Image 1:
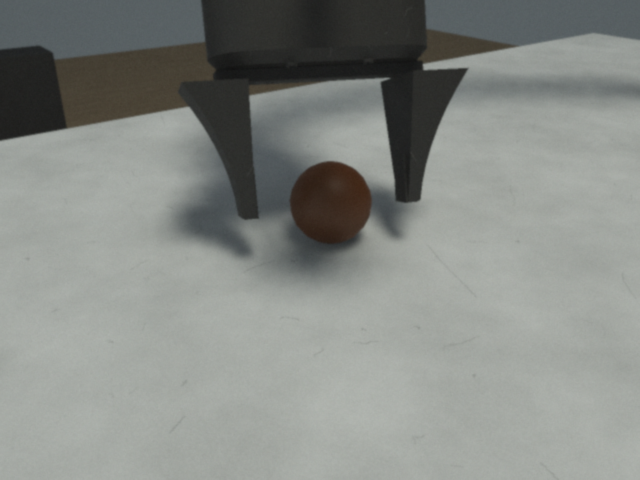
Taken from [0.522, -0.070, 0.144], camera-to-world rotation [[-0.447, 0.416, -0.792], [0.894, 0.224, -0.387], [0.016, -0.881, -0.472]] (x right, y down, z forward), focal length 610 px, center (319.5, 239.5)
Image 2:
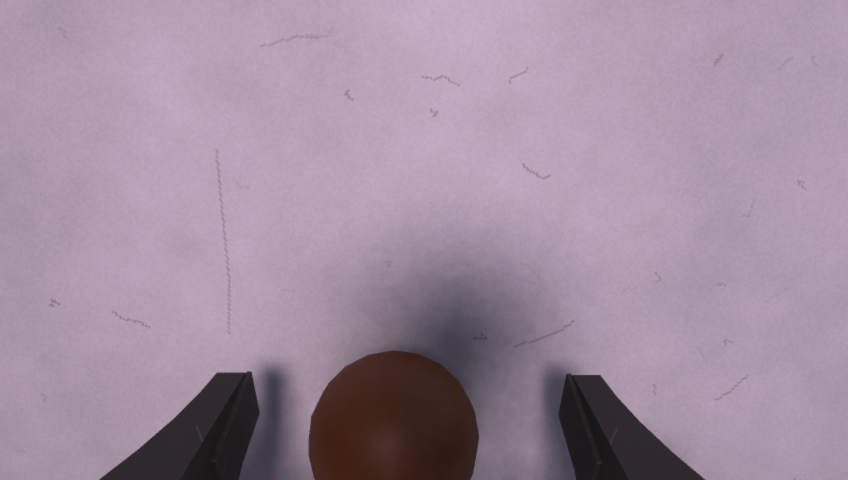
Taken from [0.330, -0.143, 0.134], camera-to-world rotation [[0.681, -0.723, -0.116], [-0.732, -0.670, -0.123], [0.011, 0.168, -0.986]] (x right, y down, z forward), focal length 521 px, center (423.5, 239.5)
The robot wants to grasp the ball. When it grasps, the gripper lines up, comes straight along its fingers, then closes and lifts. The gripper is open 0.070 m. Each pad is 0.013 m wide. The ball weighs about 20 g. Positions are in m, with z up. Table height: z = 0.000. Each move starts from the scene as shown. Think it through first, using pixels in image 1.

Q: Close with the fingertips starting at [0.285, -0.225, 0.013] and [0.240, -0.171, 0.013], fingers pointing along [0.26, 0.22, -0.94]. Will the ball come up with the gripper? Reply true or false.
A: Open fingertips: [252, 204] and [383, 193]
Their height above the table: 0.013 m
Way in: clear.
The fingers overlap it by 0.013 m from their tips.
They meet a corner or a slope.
That's too steep for friction to hold.
Answer: false

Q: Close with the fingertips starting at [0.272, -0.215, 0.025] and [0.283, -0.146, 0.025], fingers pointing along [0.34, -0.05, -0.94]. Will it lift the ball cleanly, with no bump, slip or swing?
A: Open fingertips: [281, 176] and [402, 213]
Their height above the table: 0.025 m
Way in: clear.
The fingers overlap it by 0.015 m from their tips.
Width at the pads: 0.037 m
Once gripped, the pads press on it about 10° from head-on.
Weight: about 20 g
Center of mass: [330, 202]
The pads can hold that.
Answer: Yes.
